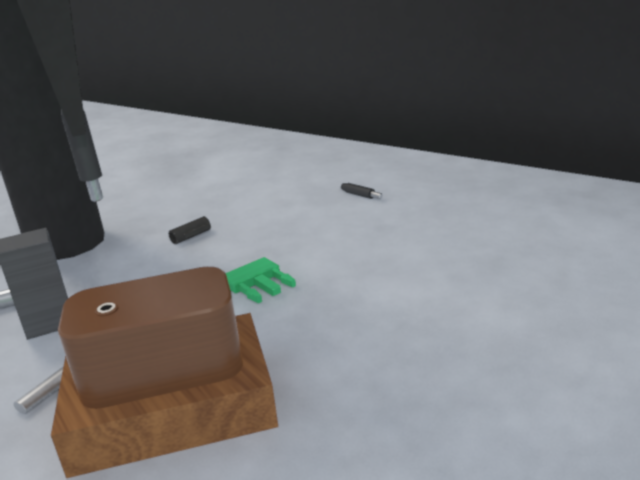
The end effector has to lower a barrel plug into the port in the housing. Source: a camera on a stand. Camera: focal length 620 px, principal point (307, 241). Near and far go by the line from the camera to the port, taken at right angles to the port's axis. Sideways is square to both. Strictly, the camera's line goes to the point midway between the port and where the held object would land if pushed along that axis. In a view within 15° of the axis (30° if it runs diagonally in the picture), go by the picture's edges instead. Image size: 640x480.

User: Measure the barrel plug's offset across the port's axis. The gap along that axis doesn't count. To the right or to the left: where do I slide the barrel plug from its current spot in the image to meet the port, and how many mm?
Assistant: To the left, 8.7 mm
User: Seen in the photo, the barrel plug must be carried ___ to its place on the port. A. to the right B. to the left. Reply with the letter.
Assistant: B
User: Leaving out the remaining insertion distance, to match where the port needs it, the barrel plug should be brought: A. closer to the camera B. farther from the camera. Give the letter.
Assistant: A
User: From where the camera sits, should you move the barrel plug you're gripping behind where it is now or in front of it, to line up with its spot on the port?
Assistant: In front
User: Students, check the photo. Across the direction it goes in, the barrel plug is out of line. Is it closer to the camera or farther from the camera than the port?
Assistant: Farther
